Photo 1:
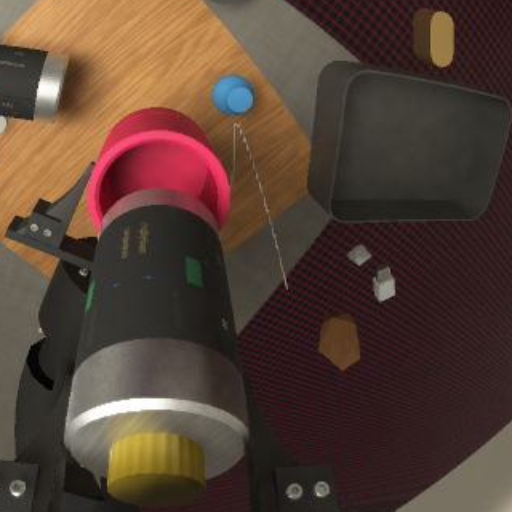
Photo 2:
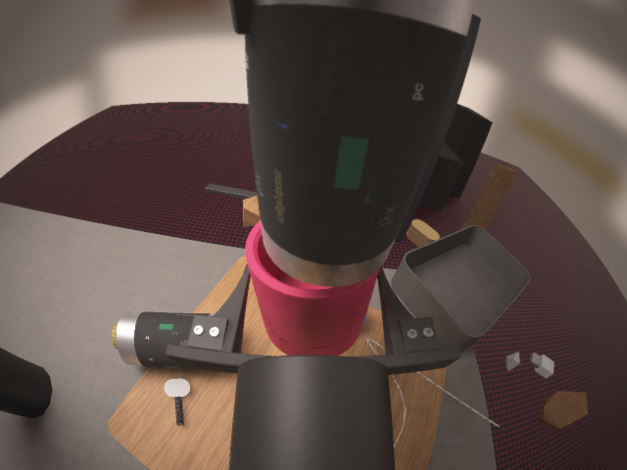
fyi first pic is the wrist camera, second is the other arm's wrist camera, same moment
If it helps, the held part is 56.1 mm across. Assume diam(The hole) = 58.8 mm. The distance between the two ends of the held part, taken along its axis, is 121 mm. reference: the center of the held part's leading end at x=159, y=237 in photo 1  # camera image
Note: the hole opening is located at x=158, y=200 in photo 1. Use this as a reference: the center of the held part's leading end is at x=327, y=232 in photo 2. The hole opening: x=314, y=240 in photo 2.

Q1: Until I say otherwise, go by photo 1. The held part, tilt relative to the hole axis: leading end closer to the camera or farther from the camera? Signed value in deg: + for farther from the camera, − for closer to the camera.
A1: -9
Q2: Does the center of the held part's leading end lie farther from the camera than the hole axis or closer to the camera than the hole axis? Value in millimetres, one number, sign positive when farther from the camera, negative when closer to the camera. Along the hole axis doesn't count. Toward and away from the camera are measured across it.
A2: 13
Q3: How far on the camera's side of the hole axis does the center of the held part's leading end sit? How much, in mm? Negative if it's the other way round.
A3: -13
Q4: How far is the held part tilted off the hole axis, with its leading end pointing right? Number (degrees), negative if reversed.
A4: 1
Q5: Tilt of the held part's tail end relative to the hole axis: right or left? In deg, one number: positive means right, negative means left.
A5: -1
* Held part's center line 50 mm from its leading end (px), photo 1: x=158, y=313
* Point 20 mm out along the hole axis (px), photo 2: x=314, y=208
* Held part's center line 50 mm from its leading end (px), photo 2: x=341, y=128
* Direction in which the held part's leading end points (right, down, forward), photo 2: [-0.06, 0.65, 0.76]
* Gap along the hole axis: 15 mm
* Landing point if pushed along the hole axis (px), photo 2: x=325, y=257
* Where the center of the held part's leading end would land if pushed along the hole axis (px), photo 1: x=158, y=224
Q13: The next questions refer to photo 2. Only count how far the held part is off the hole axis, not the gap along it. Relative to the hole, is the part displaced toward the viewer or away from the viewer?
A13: Toward the viewer
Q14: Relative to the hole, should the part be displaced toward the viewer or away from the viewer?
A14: Away from the viewer
